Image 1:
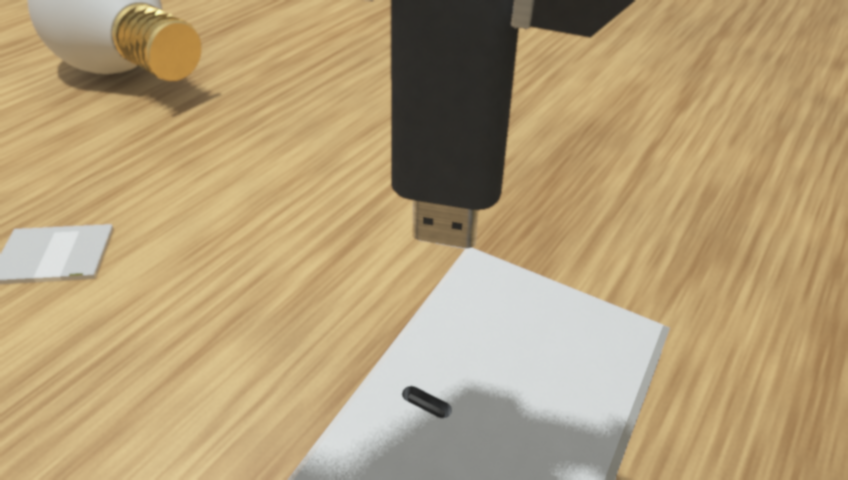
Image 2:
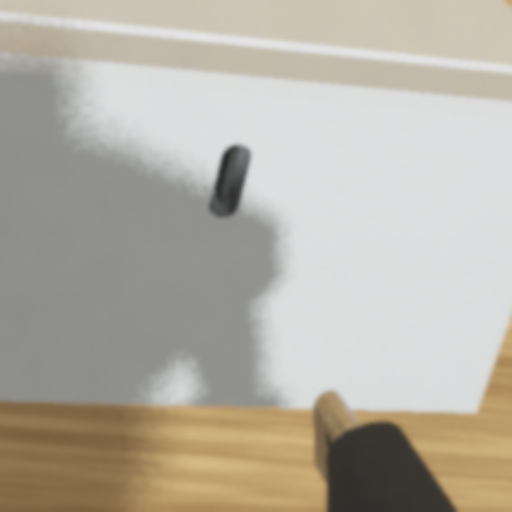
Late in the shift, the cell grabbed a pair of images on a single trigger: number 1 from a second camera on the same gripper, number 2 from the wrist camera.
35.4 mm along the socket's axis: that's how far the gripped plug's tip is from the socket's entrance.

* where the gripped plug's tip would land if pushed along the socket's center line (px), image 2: [240, 186]
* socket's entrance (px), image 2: [230, 181]
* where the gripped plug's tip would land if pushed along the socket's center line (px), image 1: [433, 397]
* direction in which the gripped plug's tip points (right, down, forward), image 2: [-0.36, -0.37, 0.86]
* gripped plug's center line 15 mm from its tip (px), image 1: [449, 131]

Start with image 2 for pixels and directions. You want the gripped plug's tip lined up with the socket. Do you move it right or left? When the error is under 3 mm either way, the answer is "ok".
ok

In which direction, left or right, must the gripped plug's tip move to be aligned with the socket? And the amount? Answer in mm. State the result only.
0.8 mm left
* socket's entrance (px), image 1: [426, 401]
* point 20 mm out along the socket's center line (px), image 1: [431, 323]

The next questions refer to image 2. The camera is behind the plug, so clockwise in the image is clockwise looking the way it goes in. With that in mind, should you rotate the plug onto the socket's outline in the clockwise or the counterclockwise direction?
Rotate it in the clockwise direction.

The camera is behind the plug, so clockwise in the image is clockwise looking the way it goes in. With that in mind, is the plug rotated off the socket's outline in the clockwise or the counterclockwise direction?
It's rotated off in the counterclockwise direction.
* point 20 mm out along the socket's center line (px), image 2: [272, 303]

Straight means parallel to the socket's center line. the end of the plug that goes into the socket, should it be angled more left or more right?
right

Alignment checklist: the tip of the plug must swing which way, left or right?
right
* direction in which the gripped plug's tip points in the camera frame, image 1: [-0.03, 0.83, 0.55]
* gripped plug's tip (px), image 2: [326, 429]
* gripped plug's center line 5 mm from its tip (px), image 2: [352, 470]
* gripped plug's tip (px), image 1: [443, 240]

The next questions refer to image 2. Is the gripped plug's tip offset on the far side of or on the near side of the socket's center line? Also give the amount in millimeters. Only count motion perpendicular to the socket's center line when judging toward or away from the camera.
1.1 mm to the far side

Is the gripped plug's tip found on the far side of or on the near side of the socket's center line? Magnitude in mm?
1.1 mm to the far side
